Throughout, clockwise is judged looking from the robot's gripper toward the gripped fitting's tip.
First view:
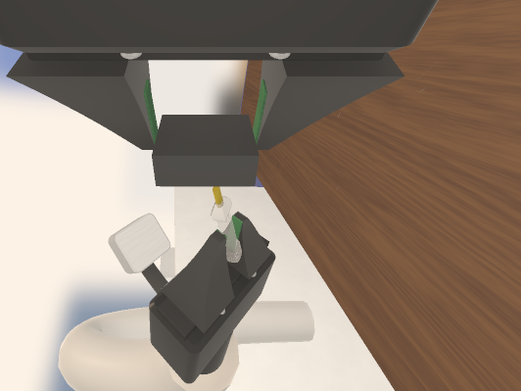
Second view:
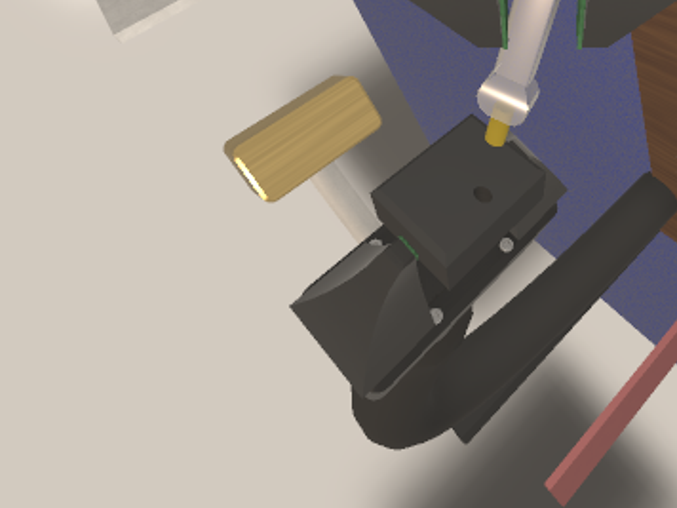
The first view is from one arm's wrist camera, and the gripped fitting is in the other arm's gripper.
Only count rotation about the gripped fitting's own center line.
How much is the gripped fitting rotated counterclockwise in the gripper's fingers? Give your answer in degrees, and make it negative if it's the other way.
-20
